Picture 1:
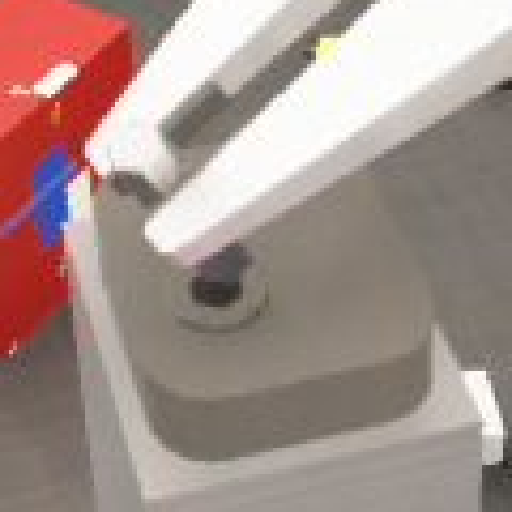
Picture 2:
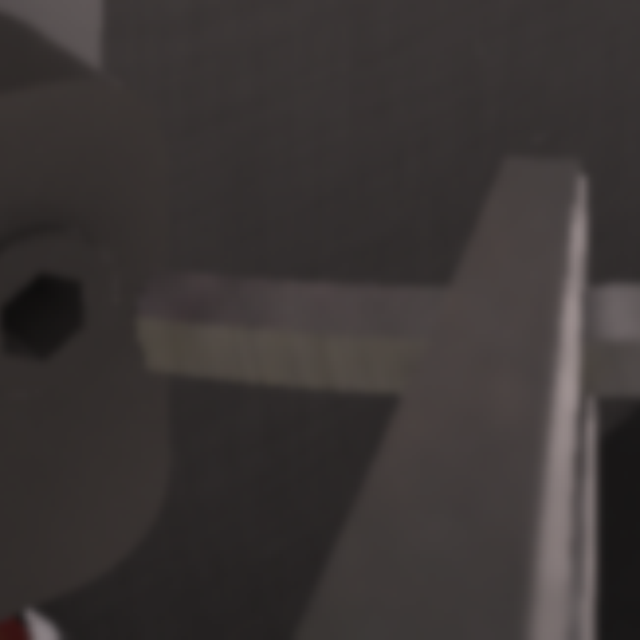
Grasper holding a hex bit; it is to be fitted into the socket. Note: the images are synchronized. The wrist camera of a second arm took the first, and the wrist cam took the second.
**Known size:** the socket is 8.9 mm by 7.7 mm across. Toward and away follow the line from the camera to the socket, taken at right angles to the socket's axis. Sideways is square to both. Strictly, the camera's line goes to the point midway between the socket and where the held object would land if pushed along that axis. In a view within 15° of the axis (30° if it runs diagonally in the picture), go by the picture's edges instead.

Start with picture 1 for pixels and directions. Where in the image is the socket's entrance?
[216, 288]
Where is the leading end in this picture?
[227, 260]
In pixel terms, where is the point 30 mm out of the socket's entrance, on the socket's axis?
[208, 132]
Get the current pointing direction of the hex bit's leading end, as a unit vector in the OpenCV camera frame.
[0.33, 0.48, 0.81]
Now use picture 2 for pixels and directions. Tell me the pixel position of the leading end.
[159, 321]
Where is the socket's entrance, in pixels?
[42, 317]
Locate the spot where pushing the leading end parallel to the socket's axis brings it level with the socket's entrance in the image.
[40, 233]
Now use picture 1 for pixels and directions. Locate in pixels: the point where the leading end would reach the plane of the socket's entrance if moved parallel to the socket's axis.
[230, 325]
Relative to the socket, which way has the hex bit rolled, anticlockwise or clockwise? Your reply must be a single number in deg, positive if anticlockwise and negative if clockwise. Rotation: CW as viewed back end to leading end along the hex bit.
-1
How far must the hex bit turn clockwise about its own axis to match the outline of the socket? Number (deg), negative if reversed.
-1
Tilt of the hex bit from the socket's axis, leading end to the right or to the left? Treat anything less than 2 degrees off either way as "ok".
Right
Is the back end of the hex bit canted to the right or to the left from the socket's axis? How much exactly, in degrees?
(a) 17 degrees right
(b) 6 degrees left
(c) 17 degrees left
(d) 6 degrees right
c
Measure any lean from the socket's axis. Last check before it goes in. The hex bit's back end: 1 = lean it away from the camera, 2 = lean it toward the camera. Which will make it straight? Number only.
1
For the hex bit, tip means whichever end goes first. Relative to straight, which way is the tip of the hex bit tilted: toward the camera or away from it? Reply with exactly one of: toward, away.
away
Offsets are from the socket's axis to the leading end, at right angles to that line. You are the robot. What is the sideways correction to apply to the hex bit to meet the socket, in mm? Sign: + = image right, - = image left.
-1.7 mm
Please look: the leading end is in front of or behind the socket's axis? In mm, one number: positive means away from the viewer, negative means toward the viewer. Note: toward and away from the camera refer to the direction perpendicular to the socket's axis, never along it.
-7.6
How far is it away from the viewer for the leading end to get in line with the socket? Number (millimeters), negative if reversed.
7.6
